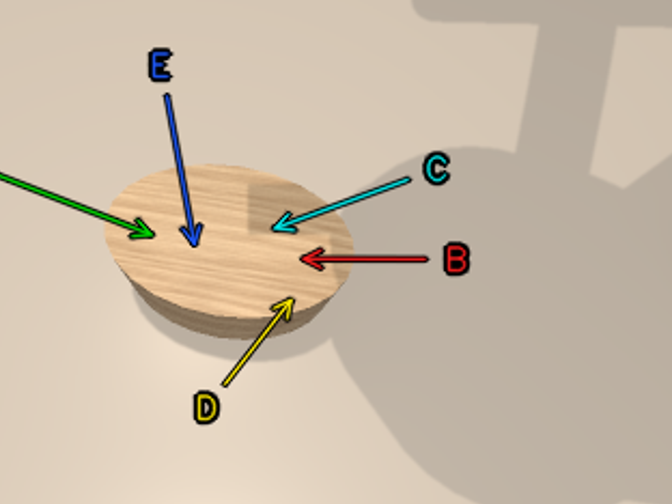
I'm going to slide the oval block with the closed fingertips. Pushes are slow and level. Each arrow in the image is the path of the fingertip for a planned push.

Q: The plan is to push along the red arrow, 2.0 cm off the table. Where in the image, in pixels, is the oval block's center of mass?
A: (228, 261)

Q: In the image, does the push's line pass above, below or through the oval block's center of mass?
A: Through it

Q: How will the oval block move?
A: It slides along with almost no turn.
